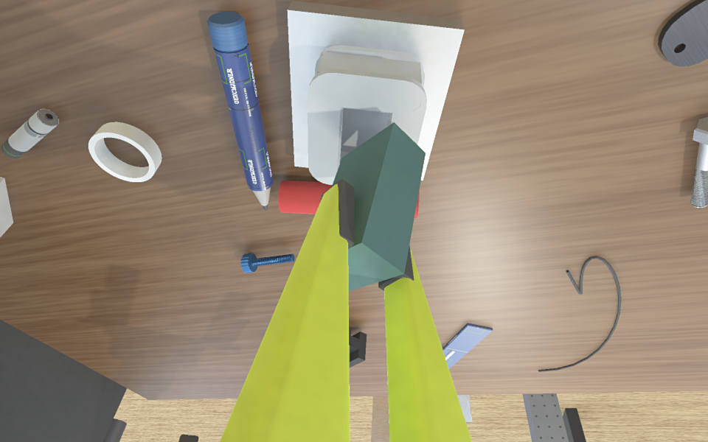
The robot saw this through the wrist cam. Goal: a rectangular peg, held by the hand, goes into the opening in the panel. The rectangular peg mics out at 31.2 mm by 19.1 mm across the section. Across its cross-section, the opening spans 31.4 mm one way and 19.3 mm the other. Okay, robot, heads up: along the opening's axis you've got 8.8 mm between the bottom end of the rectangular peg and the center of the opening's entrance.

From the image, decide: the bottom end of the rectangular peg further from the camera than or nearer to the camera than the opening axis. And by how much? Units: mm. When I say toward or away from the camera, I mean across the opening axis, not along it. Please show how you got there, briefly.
Tip at (382, 155), opening at (362, 143)
Gap along the axis ≈ 8.8 mm
Pushed straight in, it lands at (383, 142)
Its miss has a component of 2.0 px nearer to the camera
Scale that way ≈ 1.88 px/mm
Offset = 2.0 / 1.88 = 1.1 mm
So: nearer, 1.1 mm

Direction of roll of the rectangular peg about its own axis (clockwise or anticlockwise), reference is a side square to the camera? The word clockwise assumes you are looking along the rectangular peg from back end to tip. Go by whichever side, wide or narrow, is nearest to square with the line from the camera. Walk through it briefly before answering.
Across its tip, its midline runs from (366, 141) to (397, 168)
Square to the camera, that would run from (360, 149) to (404, 161)
So it's rolled about 34° clockwise
So: clockwise

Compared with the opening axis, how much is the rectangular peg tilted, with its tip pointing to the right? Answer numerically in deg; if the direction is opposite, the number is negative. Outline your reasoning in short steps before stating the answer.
Tip at (382, 155)
50 mm back along its center line: (355, 252)
If it were straight, that would be at (377, 248)
The difference has a component of 21.8 px to the left
At about 2.94 px/mm, that's 21.8 / 2.94 = 7.4 mm
Its back end leans asin(7.4 / 50) = 9° that way, so its tip points to the right
So: +9

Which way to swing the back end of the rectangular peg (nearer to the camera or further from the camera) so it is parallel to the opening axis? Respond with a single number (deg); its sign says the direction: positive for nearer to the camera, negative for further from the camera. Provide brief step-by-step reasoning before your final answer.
Tip at (382, 155)
50 mm back along its center line: (355, 252)
If it were straight, that would be at (377, 248)
The difference has a component of 7.7 px further from the camera
At about 1.81 px/mm, that's 7.7 / 1.81 = 4.3 mm
Its back end leans asin(4.3 / 50) = 5° that way, so its tip points nearer to the camera
So: +5

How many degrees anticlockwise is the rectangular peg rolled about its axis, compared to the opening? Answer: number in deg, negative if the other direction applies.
-39

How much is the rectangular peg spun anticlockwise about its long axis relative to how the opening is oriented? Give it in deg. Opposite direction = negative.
-39
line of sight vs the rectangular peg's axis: 44°
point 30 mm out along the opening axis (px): (357, 190)
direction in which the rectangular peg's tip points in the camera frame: [0.23, -0.77, 0.59]
